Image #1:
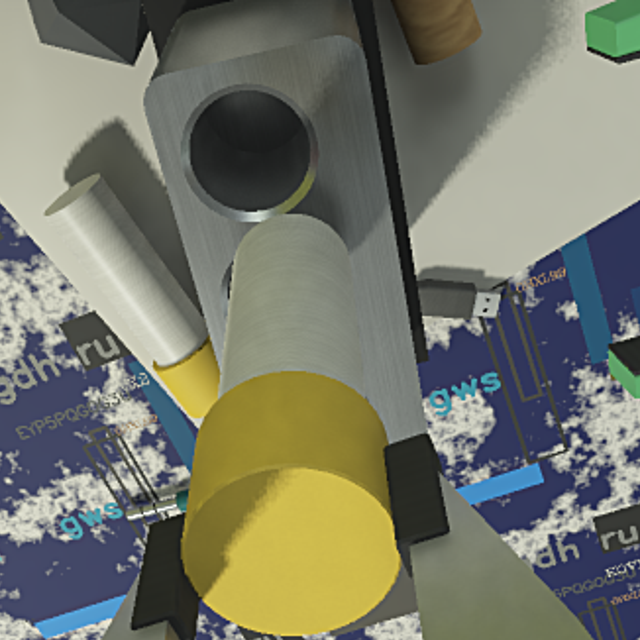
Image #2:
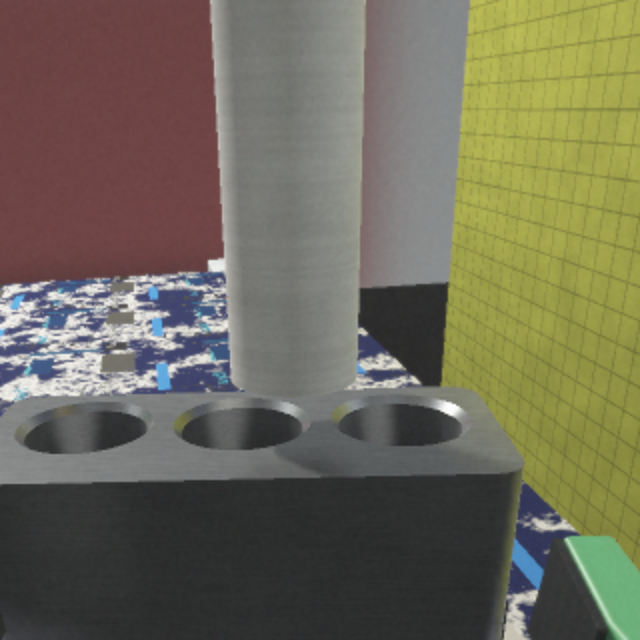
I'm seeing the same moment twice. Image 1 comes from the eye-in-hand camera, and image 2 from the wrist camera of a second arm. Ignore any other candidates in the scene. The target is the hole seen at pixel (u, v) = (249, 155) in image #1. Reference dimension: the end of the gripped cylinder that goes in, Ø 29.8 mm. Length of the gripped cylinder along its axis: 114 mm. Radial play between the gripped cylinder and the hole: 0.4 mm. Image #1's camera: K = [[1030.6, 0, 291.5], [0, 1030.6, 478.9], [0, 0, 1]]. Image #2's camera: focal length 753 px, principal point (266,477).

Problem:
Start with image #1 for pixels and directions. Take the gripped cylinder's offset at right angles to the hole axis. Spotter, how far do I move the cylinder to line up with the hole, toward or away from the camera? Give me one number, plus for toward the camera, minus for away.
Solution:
+24.2 mm

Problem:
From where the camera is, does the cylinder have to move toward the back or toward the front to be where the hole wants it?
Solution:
front

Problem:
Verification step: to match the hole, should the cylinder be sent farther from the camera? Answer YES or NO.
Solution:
NO

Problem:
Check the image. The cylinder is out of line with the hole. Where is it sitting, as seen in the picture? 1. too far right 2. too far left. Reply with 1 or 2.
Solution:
1

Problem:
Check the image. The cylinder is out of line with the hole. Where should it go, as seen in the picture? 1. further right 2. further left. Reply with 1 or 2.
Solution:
2
